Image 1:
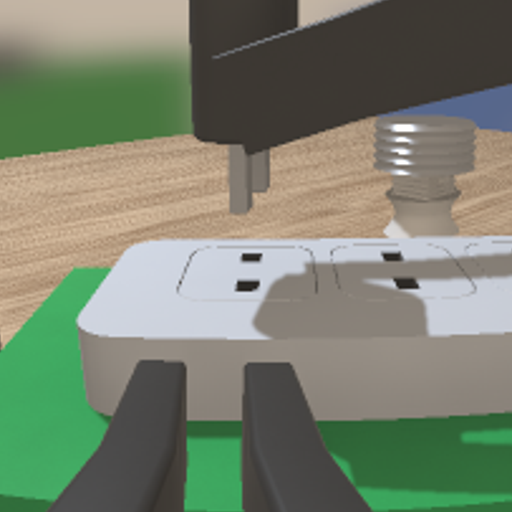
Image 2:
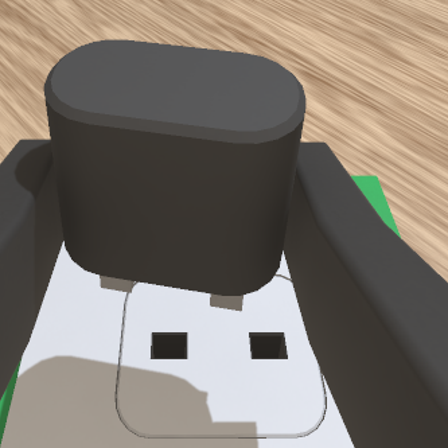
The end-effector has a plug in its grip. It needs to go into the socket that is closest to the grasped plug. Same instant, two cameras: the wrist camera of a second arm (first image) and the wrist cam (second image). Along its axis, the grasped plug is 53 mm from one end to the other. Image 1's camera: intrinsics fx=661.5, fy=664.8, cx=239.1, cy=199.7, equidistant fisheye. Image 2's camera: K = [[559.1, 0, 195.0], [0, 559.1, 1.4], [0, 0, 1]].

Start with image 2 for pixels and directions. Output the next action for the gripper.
Twist the plug 10 degrees counterclockwise, as seen from its upper end. Move the plug 10 mm right and 2 mm to the far side. Then slide it straight in.
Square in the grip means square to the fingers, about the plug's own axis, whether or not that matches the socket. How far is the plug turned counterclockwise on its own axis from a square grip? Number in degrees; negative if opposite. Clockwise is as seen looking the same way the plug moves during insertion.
-10
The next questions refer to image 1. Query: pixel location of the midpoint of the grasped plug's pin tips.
(251, 200)
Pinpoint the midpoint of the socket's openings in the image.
(249, 270)
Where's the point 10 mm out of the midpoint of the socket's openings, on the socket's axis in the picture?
(248, 234)
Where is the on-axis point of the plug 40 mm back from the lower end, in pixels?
(248, 33)
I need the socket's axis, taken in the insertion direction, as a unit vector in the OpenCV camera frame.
[0.02, 0.97, 0.23]
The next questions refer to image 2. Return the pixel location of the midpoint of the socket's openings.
(218, 345)
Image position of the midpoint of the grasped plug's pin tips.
(172, 291)
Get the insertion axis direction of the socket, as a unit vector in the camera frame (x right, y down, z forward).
[-0.03, 0.87, 0.49]
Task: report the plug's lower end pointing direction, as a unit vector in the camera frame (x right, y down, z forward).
[-0.03, 0.87, 0.49]
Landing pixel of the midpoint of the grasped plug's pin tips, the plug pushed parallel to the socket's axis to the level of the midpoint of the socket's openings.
(171, 352)
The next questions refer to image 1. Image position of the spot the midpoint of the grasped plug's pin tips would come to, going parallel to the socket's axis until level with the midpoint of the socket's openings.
(253, 284)
